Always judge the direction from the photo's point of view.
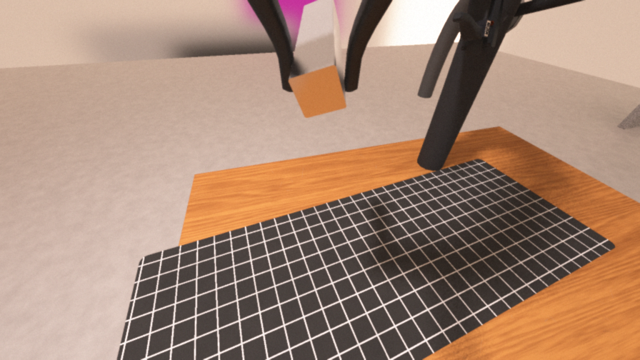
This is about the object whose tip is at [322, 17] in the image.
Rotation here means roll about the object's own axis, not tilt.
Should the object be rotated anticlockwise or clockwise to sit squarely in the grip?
clockwise
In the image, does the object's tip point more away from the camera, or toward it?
away
